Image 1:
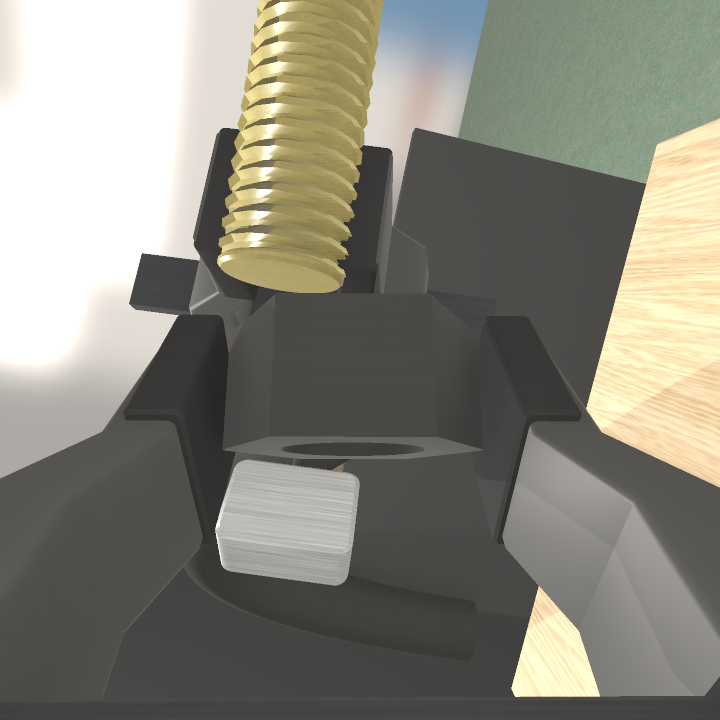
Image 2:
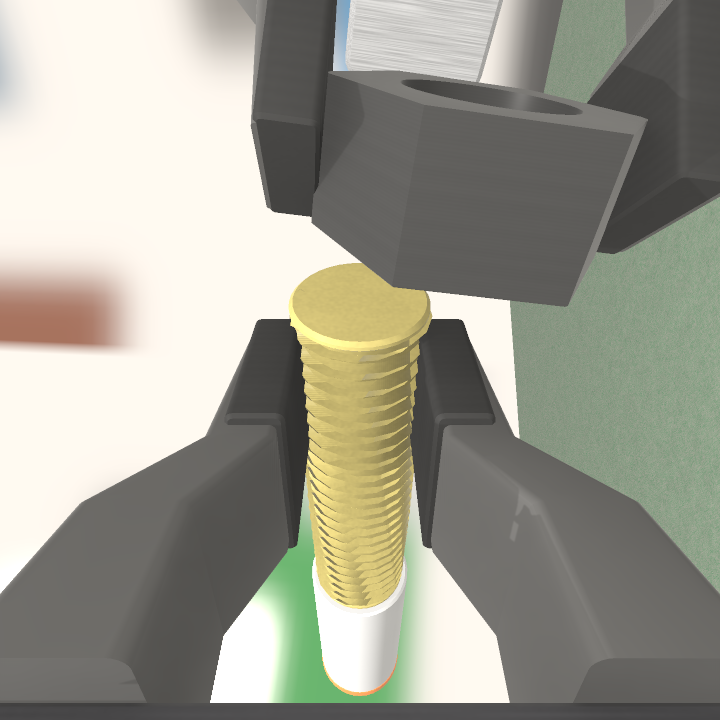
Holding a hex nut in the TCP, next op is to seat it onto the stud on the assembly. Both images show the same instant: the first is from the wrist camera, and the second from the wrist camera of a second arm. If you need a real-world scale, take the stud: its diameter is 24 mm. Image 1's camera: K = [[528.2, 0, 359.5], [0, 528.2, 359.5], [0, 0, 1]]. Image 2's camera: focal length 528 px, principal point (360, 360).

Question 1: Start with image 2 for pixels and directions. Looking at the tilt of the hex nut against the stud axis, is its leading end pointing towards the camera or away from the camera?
Towards
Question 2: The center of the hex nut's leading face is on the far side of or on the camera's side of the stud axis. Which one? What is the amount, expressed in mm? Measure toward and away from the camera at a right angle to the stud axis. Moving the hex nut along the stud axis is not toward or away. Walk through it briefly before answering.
Image 2: leading end at (455, 241), stud at (359, 298)
Image 1: leading end at (353, 333), stud at (280, 277)
Let g be the gap along the axis, d the offset away from image 2's camera, and s the offset to the right in image 2
s ≈ 14.4 mm
In image 2 it looks 8.6 mm out along the axis: 0.82 g + 0.57 d - 0.06 s = 8.6
In image 1 it looks 7.5 mm out along the axis: 0.97 g - 0.24 d - 0.02 s = 7.5
Solving: g = 9.0 mm, d = 3.7 mm
=> Far side, 3.7 mm
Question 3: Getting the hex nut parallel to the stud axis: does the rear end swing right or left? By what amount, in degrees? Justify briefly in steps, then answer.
Leading end at (455, 241)
20 mm back along its center line: (489, 98)
If it were straight, that would be at (474, 102)
The difference has a component of 17.4 px right
At about 7.75 px/mm, that's 17.4 / 7.75 = 2.2 mm
Its rear end leans asin(2.2 / 20) = 6° that way, so its leading end points left
=> Left, 6°
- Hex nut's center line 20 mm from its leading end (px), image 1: (353, 447)
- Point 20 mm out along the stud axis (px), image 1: (264, 385)
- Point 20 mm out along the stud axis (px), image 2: (359, 178)
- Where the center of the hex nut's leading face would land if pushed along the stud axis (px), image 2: (448, 290)
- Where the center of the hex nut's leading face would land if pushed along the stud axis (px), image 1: (360, 284)
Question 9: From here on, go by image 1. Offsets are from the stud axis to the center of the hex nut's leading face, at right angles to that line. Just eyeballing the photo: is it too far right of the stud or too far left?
It's too far right.
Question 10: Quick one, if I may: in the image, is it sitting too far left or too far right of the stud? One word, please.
right
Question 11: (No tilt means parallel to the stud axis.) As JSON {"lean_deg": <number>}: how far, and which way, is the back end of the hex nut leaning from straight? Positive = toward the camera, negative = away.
{"lean_deg": 9}
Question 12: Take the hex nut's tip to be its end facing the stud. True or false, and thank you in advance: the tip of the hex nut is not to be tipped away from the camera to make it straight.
True
